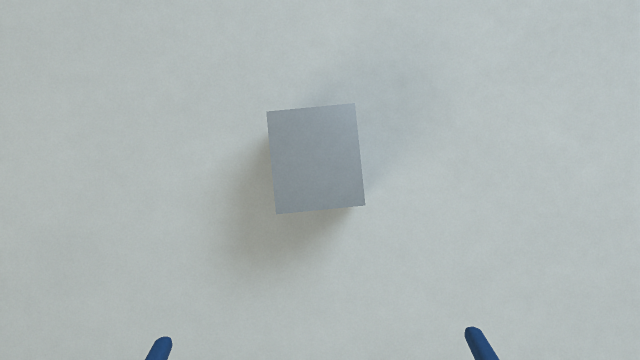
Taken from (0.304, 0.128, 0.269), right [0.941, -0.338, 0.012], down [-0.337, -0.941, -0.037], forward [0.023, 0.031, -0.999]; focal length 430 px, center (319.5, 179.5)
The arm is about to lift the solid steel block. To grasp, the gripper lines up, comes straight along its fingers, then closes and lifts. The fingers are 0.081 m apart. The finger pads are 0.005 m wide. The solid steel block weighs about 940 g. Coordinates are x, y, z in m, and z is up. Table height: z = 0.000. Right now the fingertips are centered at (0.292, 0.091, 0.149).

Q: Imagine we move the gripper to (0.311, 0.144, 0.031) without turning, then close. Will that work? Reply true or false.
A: true

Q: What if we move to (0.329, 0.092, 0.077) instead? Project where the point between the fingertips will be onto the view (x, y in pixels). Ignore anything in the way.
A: (395, 251)

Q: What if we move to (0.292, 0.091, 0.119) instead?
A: (318, 309)
